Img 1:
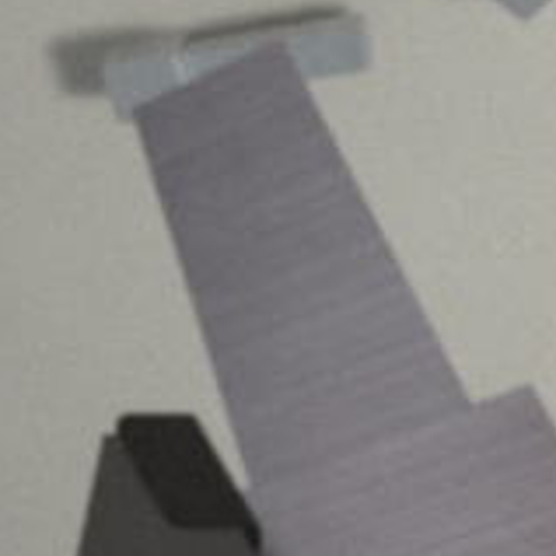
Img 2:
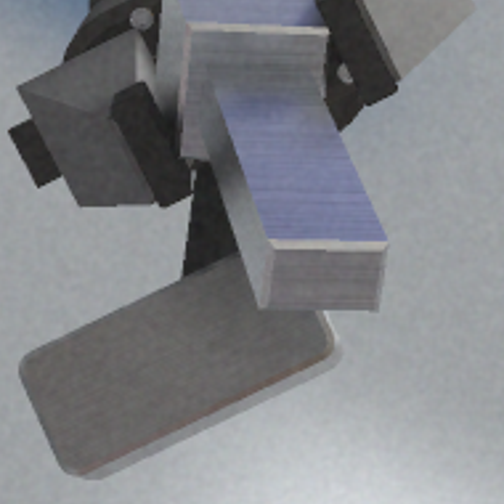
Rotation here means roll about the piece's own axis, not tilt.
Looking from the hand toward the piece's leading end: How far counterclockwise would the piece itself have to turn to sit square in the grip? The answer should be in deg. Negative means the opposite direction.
-31
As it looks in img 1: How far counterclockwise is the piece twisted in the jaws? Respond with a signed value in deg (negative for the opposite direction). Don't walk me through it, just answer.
31
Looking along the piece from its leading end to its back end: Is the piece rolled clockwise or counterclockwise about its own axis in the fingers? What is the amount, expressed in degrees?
31° clockwise
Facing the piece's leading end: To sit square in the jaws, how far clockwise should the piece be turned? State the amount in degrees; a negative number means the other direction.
-31
